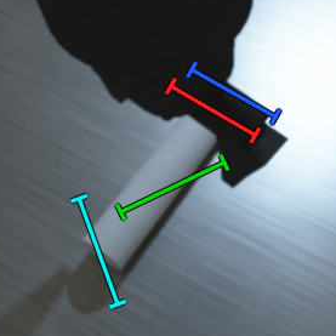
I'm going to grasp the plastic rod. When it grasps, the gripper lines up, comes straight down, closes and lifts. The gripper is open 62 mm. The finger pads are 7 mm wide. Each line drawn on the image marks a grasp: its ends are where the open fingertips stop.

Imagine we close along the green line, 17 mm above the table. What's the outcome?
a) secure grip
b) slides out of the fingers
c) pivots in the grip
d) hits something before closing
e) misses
d
